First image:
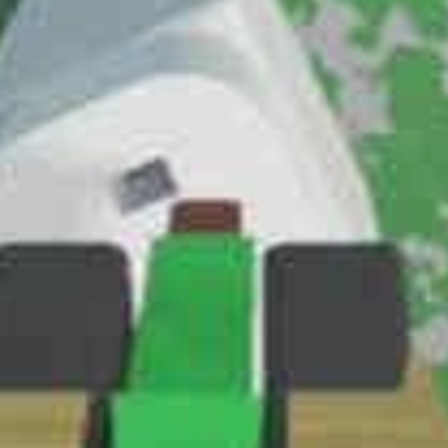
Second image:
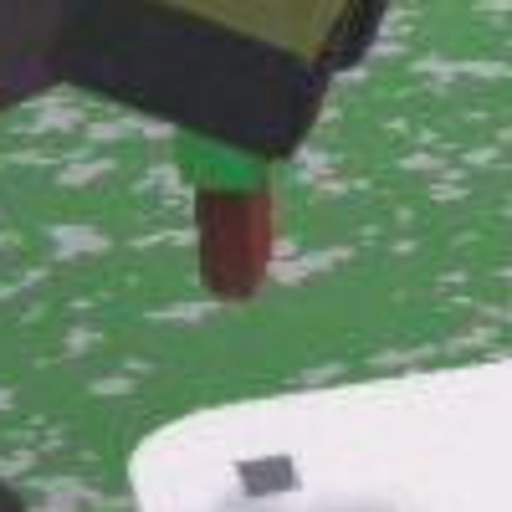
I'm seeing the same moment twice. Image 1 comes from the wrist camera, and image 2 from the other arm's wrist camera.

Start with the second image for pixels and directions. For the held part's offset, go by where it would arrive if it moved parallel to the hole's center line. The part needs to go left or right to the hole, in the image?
Right
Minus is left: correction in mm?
1 mm
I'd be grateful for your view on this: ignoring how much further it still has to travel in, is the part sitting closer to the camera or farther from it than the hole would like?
farther
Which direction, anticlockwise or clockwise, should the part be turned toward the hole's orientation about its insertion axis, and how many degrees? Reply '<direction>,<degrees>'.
anticlockwise,25
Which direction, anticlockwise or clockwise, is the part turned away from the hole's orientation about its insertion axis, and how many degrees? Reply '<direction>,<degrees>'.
clockwise,25
